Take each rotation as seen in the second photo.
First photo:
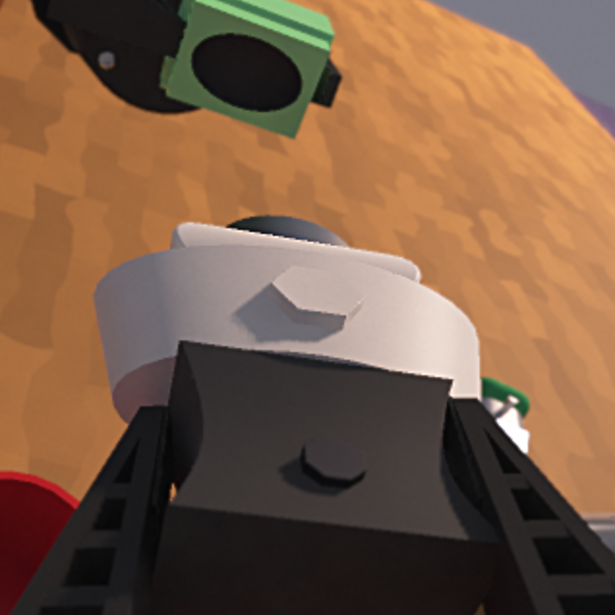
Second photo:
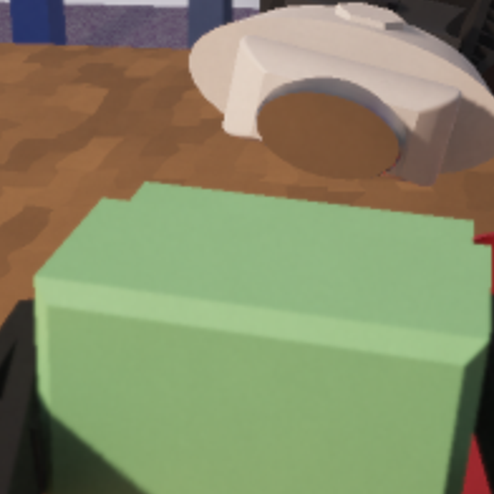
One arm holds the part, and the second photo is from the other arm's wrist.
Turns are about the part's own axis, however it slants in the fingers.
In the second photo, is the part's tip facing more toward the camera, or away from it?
Toward

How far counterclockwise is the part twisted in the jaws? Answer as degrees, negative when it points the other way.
13
